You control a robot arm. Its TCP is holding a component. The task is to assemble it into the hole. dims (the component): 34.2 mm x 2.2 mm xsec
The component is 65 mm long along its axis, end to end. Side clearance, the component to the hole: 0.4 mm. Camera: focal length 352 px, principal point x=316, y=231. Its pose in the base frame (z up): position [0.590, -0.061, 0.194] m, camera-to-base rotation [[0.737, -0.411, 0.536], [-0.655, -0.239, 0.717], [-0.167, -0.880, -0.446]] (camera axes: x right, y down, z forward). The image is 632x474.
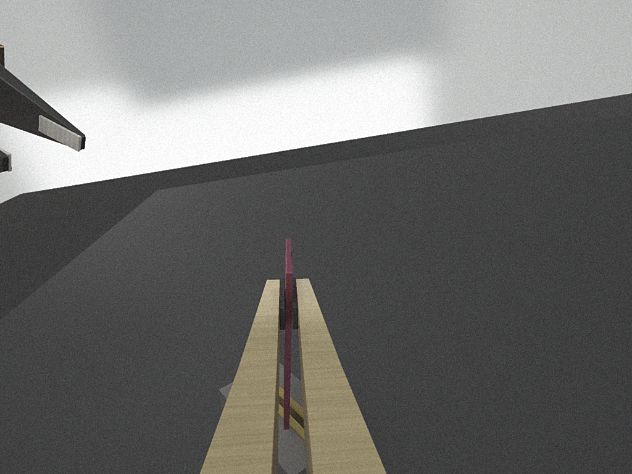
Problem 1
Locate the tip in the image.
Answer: x=286, y=396

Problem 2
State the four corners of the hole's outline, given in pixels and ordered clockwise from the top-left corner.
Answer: x=258, y=381, x=263, y=378, x=310, y=425, x=305, y=429

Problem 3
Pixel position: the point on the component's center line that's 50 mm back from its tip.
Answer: x=288, y=290

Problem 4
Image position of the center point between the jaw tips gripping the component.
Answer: x=288, y=287

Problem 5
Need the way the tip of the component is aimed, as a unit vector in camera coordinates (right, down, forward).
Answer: [-0.04, 0.95, 0.30]

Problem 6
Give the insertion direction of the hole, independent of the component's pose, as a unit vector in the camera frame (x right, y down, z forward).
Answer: [0.00, 0.95, 0.32]

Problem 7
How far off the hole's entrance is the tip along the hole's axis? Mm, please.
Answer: 6.0 mm

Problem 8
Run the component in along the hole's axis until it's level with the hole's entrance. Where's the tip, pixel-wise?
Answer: x=286, y=407

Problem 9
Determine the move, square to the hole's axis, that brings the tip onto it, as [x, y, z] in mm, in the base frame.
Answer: [0.5, 3.6, -0.1]

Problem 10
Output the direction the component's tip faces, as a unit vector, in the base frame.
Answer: [-0.26, 0.02, -0.97]

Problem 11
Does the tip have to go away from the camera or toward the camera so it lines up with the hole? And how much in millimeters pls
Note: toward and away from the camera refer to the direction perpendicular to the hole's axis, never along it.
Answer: Away, 3.2 mm

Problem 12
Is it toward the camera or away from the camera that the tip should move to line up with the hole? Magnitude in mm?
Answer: Away, 3.2 mm

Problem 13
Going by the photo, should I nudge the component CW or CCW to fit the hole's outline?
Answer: Nudge it 36° CCW.

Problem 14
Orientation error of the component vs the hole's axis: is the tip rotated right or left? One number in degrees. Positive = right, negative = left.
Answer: -2

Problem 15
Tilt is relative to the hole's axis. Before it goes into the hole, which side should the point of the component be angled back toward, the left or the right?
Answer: It should be angled back toward the right.

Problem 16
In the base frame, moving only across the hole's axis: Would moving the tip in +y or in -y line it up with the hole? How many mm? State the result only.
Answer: +y, 3.6 mm

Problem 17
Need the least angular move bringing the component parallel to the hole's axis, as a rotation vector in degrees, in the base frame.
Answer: [-1, -2, 0]
